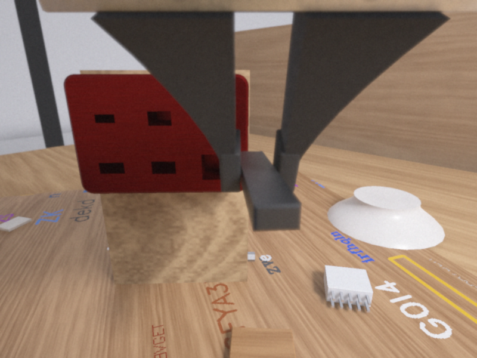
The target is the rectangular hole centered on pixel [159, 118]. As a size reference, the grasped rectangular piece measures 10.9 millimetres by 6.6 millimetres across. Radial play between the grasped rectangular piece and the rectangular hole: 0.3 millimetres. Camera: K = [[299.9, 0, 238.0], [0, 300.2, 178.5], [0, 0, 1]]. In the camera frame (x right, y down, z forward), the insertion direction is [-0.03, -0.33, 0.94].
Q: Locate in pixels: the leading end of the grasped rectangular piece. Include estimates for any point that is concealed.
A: (249, 158)
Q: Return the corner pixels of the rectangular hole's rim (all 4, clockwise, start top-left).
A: (146, 111), (170, 111), (171, 125), (148, 125)
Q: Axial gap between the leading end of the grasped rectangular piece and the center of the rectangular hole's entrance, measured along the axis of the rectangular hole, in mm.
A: Unclear from nearly end-on: about 21 to 37 mm. A look from the side would help.
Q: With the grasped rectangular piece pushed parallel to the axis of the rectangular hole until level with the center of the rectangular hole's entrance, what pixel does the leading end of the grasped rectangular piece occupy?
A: (245, 145)
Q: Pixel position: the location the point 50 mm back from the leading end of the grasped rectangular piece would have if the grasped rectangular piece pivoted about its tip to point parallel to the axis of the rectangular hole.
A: (261, 208)
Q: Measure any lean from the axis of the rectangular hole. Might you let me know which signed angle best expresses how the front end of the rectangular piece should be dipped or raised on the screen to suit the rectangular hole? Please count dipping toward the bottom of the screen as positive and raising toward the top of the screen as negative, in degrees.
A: -3°
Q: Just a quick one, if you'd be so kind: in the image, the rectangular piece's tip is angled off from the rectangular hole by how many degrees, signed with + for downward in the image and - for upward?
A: +3°
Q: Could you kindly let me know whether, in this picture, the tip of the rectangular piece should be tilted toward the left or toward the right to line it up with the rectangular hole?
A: The tip should be tilted toward the right.
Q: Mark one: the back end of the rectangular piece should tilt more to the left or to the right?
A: left
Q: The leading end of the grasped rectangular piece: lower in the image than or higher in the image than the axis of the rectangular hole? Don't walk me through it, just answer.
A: lower
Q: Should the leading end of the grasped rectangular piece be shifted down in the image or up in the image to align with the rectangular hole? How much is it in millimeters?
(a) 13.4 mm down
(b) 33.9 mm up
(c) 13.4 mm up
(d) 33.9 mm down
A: c
